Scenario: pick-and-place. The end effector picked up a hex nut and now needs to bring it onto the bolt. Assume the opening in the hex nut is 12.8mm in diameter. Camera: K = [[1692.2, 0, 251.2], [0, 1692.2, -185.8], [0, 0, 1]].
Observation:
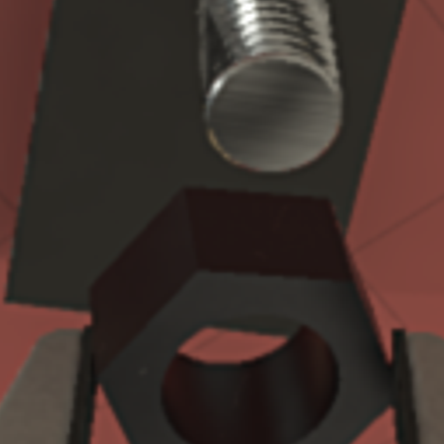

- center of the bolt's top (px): [274, 116]
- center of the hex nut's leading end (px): [232, 295]
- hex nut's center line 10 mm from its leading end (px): [250, 385]
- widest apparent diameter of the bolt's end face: 137 px
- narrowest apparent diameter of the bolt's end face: 117 px
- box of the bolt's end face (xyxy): [205, 56, 342, 174]
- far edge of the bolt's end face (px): [278, 173]
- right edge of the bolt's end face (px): [342, 110]
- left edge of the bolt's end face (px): [205, 122]
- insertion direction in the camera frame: [-0.05, -0.38, 0.92]
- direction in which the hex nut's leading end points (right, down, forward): [-0.14, -0.38, 0.91]
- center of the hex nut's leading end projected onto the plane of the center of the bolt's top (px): [225, 177]
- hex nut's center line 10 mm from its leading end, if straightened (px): [237, 386]
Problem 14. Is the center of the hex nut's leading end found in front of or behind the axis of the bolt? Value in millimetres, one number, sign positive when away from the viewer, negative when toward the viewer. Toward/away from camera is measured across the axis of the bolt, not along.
5.6
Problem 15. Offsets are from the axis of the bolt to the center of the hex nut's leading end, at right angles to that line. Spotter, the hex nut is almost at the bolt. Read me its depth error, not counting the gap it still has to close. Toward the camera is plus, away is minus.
-5.6 mm
